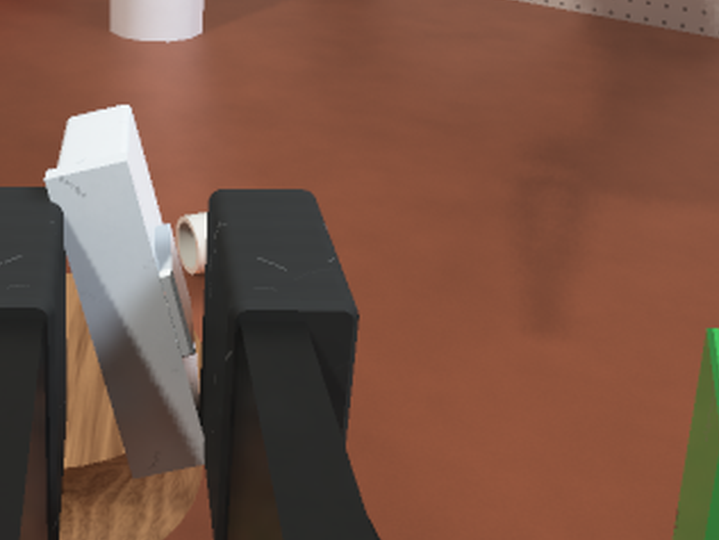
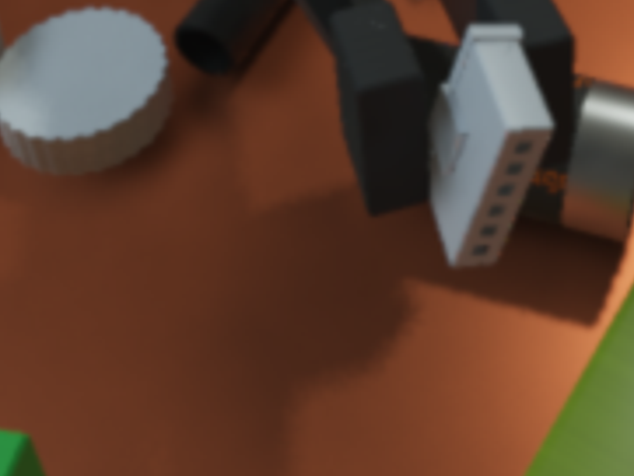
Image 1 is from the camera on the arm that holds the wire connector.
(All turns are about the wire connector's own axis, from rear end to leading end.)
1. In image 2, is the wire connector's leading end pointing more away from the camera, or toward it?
Toward

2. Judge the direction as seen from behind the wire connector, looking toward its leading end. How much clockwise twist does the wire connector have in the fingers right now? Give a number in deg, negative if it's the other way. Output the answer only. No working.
-15

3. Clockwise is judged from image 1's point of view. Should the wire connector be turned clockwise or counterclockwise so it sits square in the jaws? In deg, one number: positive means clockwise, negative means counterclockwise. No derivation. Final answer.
+15

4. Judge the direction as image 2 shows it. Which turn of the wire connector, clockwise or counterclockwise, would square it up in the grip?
Counterclockwise
